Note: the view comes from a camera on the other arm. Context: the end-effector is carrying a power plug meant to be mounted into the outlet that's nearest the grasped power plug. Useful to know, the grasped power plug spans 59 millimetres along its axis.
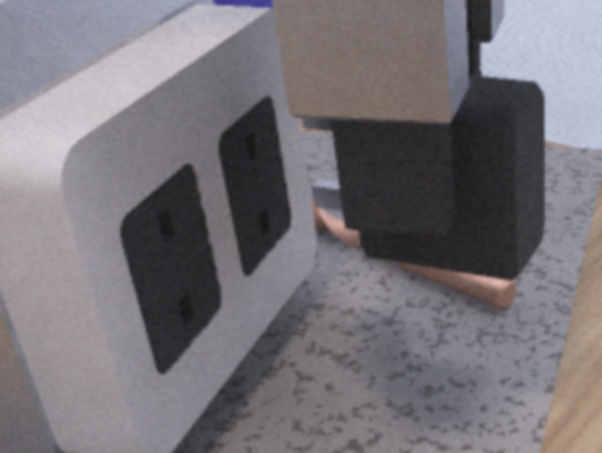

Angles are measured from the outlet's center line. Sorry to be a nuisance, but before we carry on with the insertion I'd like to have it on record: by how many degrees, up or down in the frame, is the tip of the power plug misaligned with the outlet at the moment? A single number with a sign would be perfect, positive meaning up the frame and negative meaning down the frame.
+3°

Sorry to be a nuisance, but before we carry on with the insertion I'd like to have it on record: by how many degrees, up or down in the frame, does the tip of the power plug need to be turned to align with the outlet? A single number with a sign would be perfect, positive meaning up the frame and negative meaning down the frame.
-3°

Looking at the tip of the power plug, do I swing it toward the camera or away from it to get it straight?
Toward

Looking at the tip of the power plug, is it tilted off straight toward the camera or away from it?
Away

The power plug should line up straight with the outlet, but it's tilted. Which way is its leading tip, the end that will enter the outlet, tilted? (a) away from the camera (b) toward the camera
a

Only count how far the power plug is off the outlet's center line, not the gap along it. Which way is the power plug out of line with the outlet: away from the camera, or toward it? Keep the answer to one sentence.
It is out of line toward the camera.

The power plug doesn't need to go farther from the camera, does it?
Yes, it does.

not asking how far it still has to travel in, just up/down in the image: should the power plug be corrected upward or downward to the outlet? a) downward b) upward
a

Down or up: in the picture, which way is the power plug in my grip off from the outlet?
up

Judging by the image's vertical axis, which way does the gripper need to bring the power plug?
Down
